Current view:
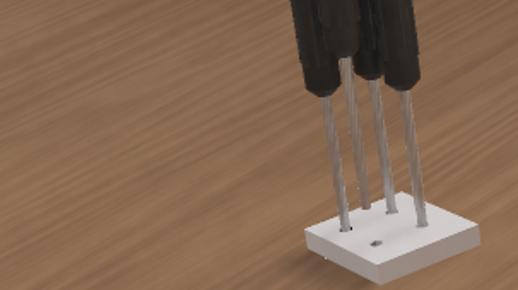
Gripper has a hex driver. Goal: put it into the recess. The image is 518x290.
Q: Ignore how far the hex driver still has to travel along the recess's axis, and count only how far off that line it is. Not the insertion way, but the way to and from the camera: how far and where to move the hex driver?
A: 2.0 mm closer to the camera

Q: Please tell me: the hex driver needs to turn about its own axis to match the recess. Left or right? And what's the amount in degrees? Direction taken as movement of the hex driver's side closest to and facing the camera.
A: Unclear from this view: somewhere between 12 deg left and 59 deg right. A closer look or another angle would help.
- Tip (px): (366, 208)
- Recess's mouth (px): (375, 243)
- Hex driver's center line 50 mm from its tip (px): (343, 44)
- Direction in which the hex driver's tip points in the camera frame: [0.14, 0.90, 0.42]
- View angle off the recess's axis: 67 deg
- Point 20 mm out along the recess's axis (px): (366, 180)
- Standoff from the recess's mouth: 10.5 mm
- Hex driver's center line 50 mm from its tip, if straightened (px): (341, 45)
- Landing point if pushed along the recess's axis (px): (371, 241)
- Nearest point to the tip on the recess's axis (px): (371, 210)
